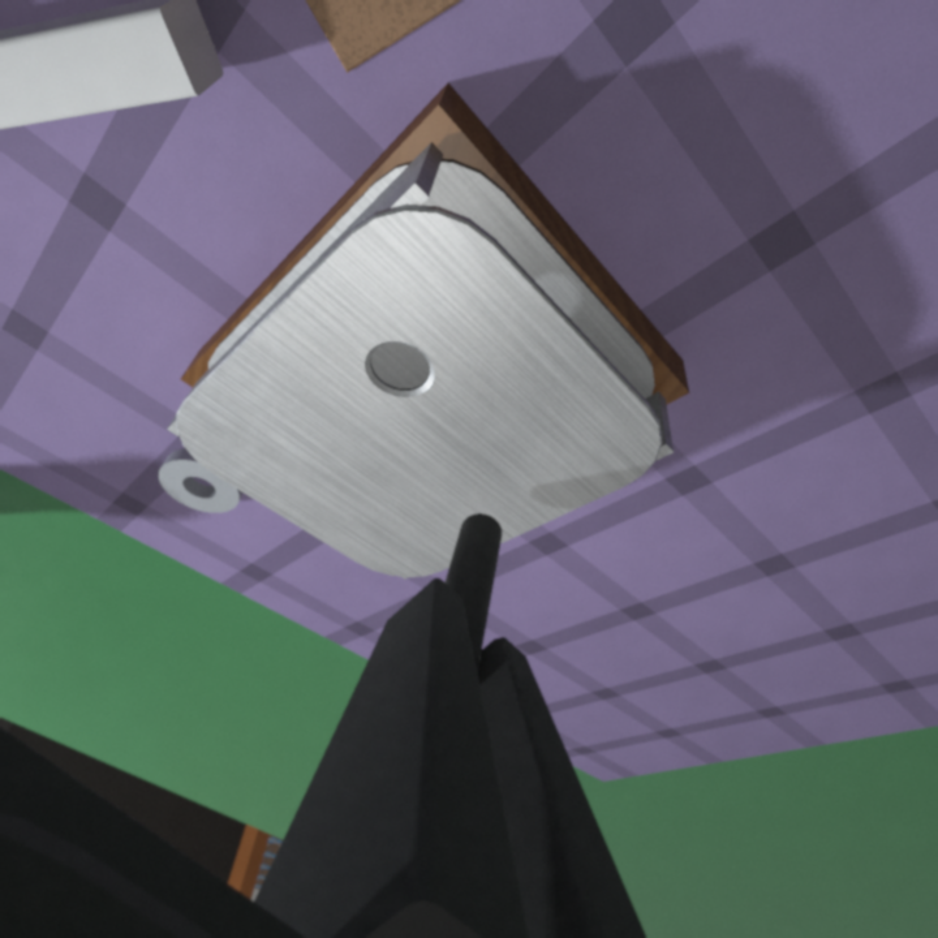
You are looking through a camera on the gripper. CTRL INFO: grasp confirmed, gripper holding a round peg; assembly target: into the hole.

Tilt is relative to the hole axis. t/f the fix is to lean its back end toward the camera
false

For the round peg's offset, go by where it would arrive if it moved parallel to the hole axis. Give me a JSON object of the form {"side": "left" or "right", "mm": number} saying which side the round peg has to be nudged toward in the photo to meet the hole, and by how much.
{"side": "left", "mm": 23.9}

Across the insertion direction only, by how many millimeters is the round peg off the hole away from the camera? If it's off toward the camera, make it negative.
+34.8 mm

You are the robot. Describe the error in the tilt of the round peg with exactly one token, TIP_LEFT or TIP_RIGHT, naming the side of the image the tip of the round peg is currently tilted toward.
TIP_RIGHT
